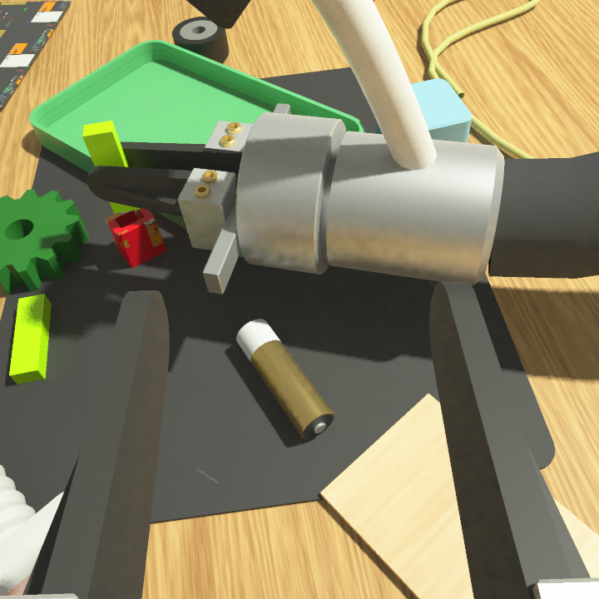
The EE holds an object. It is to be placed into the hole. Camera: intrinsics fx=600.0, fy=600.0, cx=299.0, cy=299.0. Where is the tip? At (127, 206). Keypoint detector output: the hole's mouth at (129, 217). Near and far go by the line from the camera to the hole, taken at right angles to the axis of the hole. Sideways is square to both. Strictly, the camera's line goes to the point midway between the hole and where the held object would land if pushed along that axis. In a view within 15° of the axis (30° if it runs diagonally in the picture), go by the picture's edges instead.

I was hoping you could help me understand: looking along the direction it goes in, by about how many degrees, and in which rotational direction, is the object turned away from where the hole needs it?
24° clockwise
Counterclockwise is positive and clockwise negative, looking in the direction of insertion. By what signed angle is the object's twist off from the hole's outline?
-24°
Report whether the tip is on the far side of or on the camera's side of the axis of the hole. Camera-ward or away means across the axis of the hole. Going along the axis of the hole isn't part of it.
Camera's side
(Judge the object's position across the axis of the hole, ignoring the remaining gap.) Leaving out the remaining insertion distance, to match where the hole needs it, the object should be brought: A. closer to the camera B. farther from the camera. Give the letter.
B
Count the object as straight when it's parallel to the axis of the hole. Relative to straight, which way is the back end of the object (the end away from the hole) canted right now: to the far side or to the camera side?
Far side
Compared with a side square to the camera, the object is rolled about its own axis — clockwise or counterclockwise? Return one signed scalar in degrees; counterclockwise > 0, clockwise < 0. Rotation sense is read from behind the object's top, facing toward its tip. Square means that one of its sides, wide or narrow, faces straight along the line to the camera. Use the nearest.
-13
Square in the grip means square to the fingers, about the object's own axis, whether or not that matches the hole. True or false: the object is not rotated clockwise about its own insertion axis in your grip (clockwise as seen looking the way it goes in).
True
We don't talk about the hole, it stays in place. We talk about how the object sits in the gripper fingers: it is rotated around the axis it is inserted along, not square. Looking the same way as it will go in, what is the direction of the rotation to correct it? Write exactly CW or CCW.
CW
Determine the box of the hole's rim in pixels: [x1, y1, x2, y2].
[114, 207, 144, 228]
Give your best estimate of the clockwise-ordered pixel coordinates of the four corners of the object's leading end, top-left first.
(114, 203), (140, 198), (140, 209), (114, 214)
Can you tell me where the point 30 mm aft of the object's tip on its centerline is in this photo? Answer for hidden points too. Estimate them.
(105, 149)
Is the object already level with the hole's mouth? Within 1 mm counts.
No
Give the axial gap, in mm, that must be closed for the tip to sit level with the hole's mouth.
8 mm
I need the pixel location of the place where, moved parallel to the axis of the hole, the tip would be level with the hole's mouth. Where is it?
(132, 219)
